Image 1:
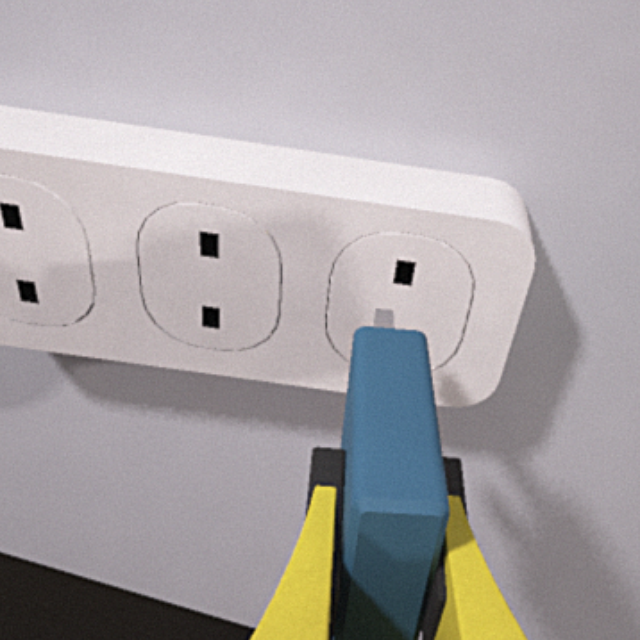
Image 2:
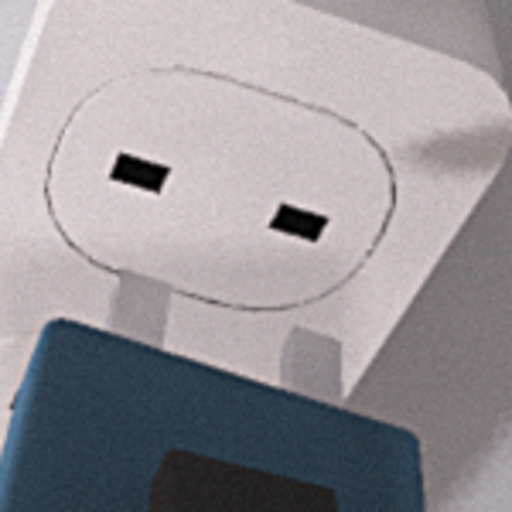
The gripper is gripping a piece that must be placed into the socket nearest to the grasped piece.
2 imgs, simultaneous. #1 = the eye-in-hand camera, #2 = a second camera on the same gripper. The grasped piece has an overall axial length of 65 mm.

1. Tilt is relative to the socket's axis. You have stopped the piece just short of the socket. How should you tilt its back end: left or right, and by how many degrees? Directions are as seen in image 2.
Right, 2°
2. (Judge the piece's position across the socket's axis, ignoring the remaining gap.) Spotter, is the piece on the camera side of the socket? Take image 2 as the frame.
No
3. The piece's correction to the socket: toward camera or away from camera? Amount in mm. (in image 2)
Toward camera, 4.3 mm.
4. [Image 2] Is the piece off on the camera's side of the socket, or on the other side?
the other side
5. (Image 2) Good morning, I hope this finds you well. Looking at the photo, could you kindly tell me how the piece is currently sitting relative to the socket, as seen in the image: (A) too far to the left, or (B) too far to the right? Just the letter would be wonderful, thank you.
B
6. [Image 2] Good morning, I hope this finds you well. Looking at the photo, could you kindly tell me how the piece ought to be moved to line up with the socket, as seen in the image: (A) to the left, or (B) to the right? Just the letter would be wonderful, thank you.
A
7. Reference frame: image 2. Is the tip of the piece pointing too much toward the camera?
No
